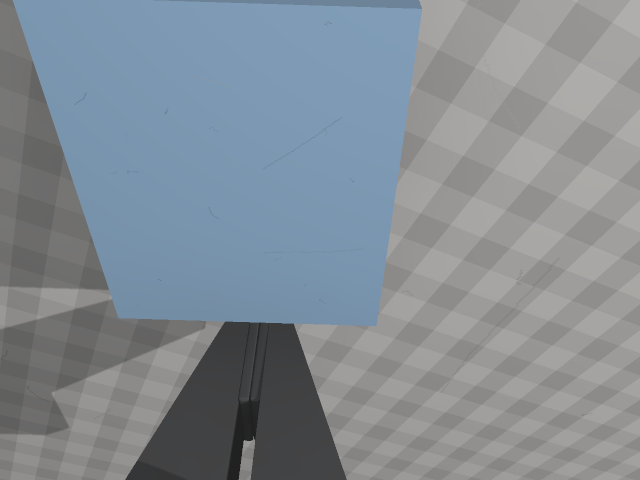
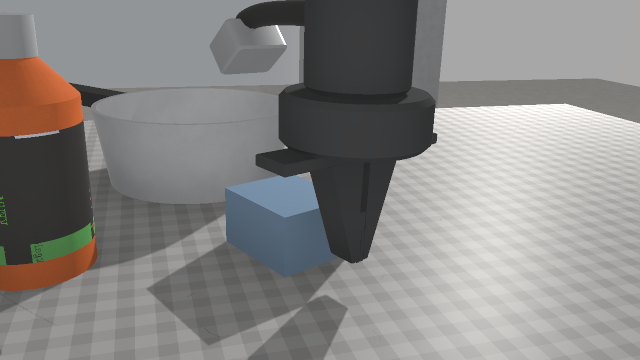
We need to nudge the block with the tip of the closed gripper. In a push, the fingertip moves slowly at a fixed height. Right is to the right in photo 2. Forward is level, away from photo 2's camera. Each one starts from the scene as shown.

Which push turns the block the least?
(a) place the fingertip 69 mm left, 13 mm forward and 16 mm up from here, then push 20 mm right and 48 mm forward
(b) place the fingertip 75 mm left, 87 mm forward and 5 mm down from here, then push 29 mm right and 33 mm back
(b)

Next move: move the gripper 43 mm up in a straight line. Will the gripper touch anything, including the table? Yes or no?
No

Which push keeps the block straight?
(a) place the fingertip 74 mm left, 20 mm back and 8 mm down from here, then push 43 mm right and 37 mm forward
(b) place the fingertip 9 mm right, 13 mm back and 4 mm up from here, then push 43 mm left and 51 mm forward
(b)

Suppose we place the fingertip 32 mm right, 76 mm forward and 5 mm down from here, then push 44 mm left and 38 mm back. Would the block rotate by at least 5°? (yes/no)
yes

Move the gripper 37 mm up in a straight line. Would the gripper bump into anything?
No

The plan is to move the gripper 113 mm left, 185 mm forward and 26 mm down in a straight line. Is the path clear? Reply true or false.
false

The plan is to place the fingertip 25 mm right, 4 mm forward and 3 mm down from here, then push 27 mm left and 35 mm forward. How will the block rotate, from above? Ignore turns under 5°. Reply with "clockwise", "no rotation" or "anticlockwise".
anticlockwise

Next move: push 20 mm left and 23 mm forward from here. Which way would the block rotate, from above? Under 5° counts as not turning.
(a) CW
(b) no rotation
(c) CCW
b

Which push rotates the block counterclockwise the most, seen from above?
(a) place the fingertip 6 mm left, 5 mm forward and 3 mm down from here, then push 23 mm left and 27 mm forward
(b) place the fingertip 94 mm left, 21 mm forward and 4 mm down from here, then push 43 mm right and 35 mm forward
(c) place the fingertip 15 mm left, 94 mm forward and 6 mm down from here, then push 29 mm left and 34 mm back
(c)

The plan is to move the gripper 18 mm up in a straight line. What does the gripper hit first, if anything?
Nothing
